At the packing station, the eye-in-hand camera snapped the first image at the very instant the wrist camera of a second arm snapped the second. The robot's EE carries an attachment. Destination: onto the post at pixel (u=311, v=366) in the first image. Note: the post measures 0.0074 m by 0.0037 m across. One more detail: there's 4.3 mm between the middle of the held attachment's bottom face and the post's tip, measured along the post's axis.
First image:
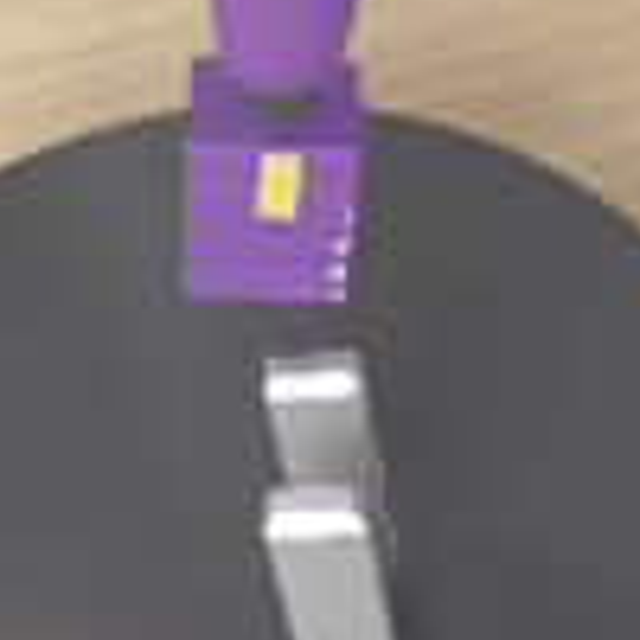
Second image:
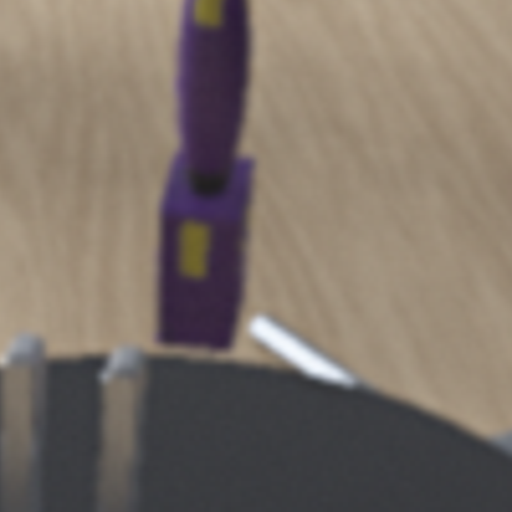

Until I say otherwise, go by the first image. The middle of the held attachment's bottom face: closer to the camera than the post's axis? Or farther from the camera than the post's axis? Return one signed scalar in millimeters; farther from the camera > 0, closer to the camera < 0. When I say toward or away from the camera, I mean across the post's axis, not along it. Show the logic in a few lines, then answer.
The first image: leading end at (264, 255), post at (311, 366)
The second image: leading end at (201, 318), post at (126, 356)
Let g be the gap along the axis, d the offset away from the first image's camera, and s the offset to the right in the first image
s ≈ -1.7 mm
In the first image it looks 9.1 mm out along the axis: 0.6 g + 0.8 d + 0.01 s = 9.1
In the second image it looks 4.7 mm out along the axis: 0.9 g + 0.02 d - 0.43 s = 4.7
Solving: g = 4.2 mm, d = 8.2 mm
Final answer: 8.2
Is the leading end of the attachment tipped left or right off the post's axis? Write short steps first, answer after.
Leading end at (264, 255)
20 mm back along its center line: (277, 76)
If it were straight, that would be at (222, 76)
The difference has a component of 54.0 px right
At about 14.05 px/mm, that's 54.0 / 14.05 = 3.8 mm
Its top leans asin(3.8 / 20) = 11° that way, so its leading end points left
Final answer: left
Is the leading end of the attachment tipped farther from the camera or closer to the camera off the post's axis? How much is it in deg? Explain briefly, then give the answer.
If it were straight, the attachment would be seen about 41° from end-on
It's seen about 39° from end-on
Its top leans 41 - 39 = 2° closer to the camera, so its leading end points farther from the camera
Final answer: farther, 2°
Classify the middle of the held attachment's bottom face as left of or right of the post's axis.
left
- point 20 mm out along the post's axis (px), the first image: (273, 194)
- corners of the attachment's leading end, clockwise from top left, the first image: (187, 209), (342, 216), (345, 304), (182, 297)
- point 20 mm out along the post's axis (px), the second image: (137, 187)
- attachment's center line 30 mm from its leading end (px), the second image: (213, 78)
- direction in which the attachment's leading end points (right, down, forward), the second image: [-0.02, 0.70, 0.71]
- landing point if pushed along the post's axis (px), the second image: (198, 353)
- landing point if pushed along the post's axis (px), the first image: (272, 289)
